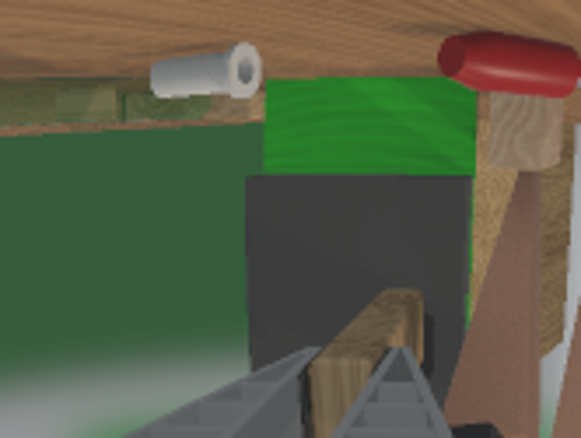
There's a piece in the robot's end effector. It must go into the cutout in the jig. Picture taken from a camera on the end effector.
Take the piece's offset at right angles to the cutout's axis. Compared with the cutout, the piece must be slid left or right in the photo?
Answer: Left
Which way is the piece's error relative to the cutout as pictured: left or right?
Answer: Right
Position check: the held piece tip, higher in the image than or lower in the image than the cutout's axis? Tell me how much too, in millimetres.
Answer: 16.0 mm higher
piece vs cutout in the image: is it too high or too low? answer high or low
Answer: high
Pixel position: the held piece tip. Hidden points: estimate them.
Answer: [401, 325]
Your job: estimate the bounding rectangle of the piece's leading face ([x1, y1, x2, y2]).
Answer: [380, 291, 422, 360]
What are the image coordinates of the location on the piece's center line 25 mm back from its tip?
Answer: [387, 346]
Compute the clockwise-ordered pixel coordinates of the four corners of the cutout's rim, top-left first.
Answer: [391, 311], [435, 313], [433, 380], [391, 378]
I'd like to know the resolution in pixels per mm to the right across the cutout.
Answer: 2.9
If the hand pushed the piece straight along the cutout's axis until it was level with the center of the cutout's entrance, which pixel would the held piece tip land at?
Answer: [419, 299]
